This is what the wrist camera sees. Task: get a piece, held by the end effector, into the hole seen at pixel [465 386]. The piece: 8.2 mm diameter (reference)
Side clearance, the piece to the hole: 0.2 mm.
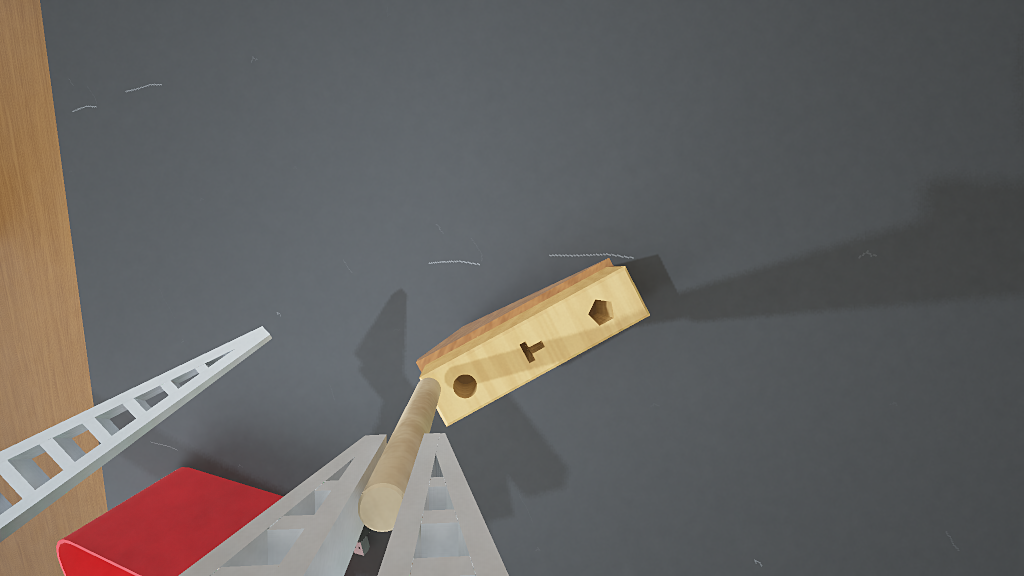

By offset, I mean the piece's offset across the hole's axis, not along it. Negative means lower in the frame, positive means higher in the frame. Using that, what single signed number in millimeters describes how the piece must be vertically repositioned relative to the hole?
-0.9 mm

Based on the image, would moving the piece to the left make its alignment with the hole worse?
Yes

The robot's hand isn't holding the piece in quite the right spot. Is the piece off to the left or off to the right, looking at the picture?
It's off to the left.

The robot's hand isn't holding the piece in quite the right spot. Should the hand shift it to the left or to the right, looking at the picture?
It should shift it to the right.
